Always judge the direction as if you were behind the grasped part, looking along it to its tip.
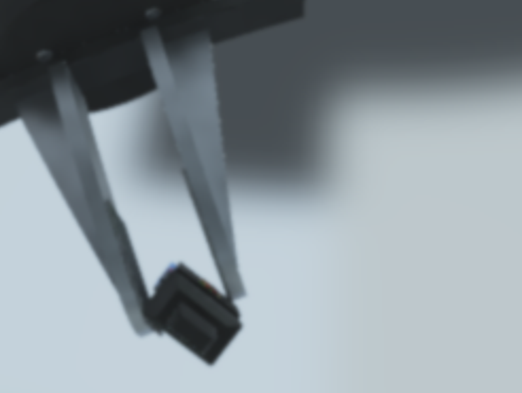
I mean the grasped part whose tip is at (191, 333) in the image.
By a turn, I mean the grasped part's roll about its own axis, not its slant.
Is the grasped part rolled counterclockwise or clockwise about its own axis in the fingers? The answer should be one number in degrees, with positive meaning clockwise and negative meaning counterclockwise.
+31

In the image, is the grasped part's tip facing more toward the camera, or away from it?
toward
